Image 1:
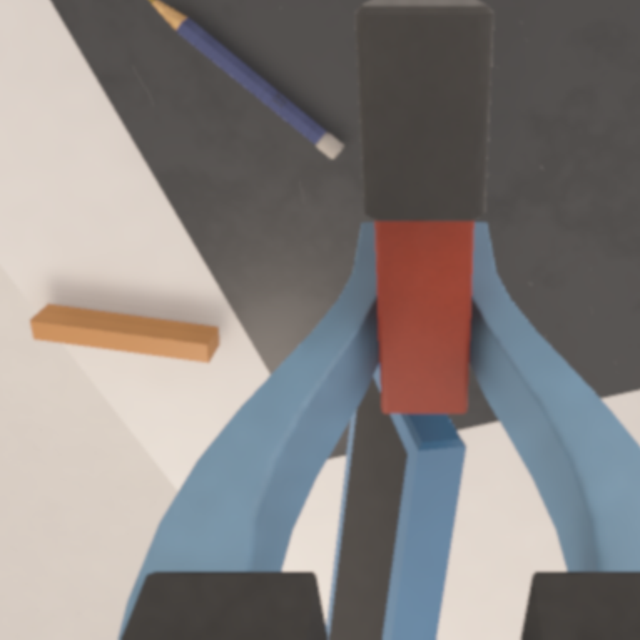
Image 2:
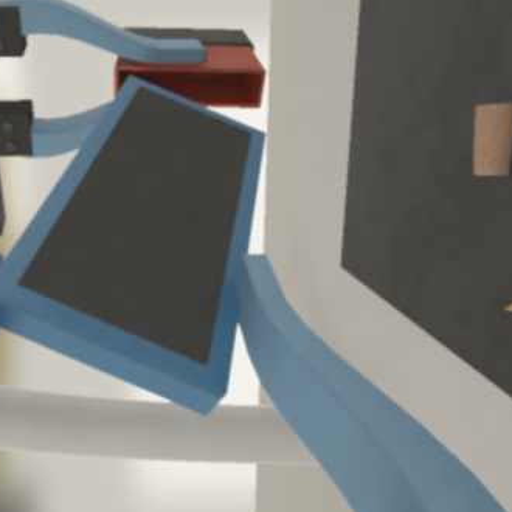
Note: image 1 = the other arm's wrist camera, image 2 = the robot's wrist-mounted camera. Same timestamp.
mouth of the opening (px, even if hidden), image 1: (424, 316)
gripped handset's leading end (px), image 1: (405, 374)
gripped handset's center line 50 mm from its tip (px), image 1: (379, 564)
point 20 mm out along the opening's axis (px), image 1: (424, 389)
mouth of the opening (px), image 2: (188, 87)
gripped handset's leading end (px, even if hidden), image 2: (193, 114)
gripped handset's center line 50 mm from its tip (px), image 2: (161, 194)
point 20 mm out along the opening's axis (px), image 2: (191, 105)
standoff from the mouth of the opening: 17 mm
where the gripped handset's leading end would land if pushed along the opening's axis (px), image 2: (190, 99)
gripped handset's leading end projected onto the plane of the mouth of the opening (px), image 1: (404, 313)

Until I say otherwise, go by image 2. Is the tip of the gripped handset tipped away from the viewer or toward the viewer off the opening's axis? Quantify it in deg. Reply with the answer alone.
toward, 4°

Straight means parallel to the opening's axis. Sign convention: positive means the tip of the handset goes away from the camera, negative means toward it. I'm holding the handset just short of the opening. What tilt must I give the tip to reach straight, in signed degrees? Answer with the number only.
4

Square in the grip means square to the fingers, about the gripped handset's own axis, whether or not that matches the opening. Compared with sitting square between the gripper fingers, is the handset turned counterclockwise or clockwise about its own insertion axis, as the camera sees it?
Clockwise

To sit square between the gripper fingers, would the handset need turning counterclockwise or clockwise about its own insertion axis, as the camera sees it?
Counterclockwise

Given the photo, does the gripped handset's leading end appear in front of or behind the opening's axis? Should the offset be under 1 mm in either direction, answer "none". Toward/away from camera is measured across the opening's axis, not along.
behind

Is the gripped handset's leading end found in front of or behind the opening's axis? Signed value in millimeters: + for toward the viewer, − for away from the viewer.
-5

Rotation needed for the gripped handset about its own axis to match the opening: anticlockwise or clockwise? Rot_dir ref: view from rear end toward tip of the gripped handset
anticlockwise

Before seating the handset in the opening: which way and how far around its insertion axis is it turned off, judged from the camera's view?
clockwise 18°

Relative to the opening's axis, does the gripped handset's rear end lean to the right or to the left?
left

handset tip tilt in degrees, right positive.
14
